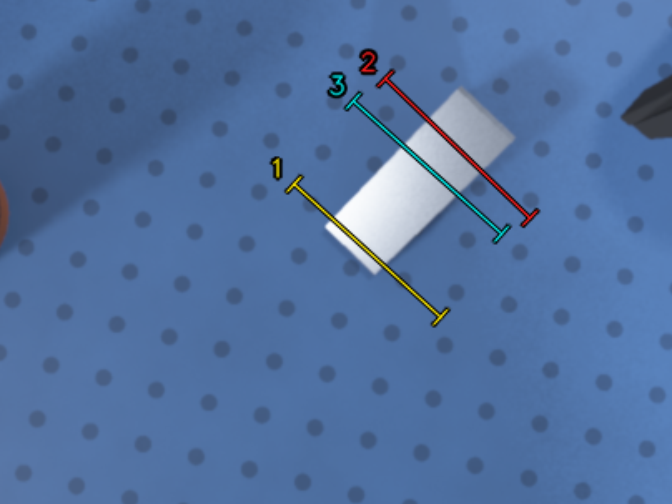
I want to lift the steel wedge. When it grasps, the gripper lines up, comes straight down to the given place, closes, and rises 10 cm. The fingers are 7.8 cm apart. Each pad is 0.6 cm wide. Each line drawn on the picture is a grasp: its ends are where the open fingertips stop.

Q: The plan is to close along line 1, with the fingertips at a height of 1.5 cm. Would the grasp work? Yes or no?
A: No
